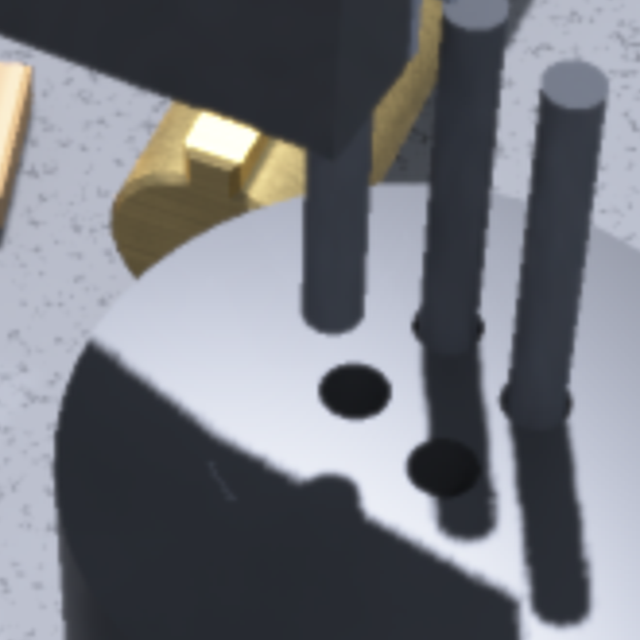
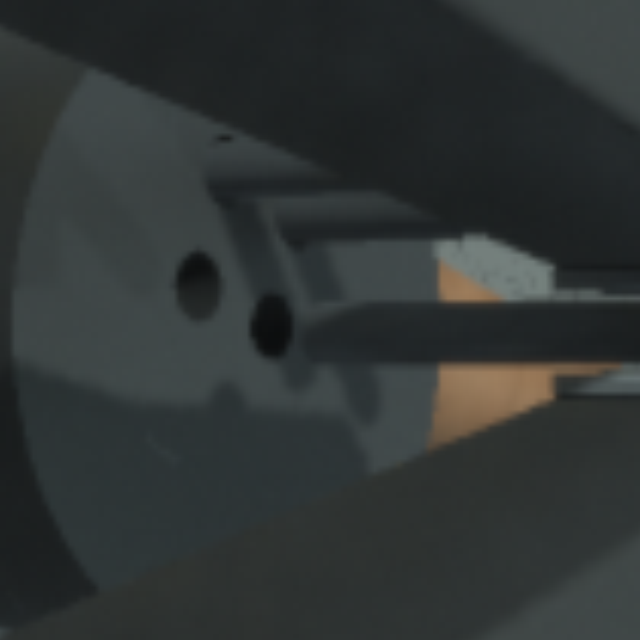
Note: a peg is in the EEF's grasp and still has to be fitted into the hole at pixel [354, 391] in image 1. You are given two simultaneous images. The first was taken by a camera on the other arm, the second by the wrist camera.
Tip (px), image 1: (332, 310)
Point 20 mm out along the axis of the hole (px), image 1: (364, 211)
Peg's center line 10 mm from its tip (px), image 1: (336, 215)
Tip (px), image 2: (319, 334)
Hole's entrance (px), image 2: (198, 286)
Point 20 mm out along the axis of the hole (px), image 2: (396, 282)
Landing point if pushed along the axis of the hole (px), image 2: (196, 334)
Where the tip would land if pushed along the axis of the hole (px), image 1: (328, 423)
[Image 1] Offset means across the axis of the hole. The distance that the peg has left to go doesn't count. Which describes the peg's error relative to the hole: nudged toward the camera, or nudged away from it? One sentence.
It's nudged toward the camera.
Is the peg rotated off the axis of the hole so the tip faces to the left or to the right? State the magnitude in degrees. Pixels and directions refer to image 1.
0°
